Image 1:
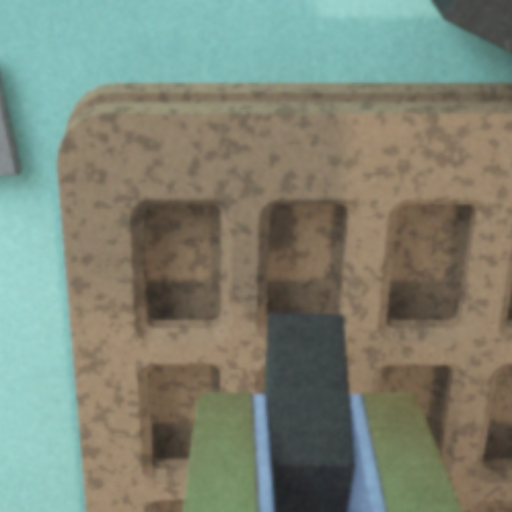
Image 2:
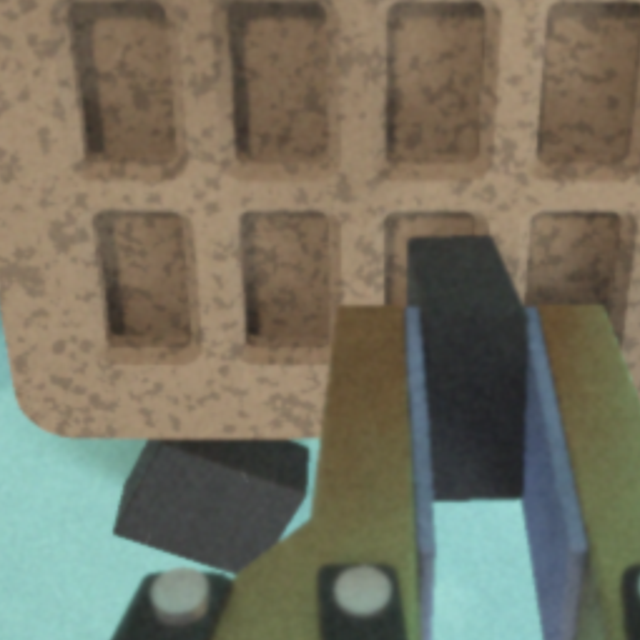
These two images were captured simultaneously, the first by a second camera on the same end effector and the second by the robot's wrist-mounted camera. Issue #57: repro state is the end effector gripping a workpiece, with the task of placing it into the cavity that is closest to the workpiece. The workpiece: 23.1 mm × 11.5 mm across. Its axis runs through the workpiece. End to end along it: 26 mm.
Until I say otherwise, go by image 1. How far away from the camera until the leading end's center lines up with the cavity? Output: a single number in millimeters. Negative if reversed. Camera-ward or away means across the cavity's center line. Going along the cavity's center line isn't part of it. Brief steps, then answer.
Image 1: leading end at [301, 359], cavity at [307, 274]
Image 2: leading end at [449, 317], cavity at [428, 289]
Let g be the gap along the axis, d the offset away from image 1's camera, and s the offset to the right in image 1
s ≈ -2.8 mm
In image 1 it looks 13.2 mm out along the axis: 0.53 g + 0.85 d + 0.01 s = 13.2
In image 2 it looks 3.9 mm out along the axis: 0.6 g - 0.8 d + 0.05 s = 3.9
Solving: g = 15.0 mm, d = 6.2 mm
So: -6.2

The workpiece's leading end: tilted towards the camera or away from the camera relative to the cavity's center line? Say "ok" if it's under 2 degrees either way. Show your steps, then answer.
Leading end at [301, 359]
20 mm back along its center line: [305, 470]
If it were straight, that would be at [312, 446]
The difference has a component of 26.7 px away from the camera
At about 5.39 px/mm, that's 26.7 / 5.39 = 5.0 mm
Its tail end leans asin(5.0 / 20) = 14° that way, so its leading end points towards the camera
So: Towards

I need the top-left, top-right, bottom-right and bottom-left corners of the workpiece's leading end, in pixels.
[270, 312], [341, 313], [330, 402], [265, 401]

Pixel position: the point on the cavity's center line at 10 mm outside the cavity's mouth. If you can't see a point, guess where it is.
[312, 307]

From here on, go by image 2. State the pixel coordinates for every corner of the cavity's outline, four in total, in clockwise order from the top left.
[384, 218], [476, 218], [469, 355], [383, 355]

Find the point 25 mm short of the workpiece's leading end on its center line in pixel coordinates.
[474, 405]

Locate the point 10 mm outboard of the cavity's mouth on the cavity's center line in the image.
[432, 332]

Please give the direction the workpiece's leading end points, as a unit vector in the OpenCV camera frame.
[-0.04, -0.20, 0.98]

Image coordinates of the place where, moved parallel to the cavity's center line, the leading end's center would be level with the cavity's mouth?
[442, 252]

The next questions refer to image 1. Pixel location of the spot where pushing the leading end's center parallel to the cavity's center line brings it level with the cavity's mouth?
[294, 306]
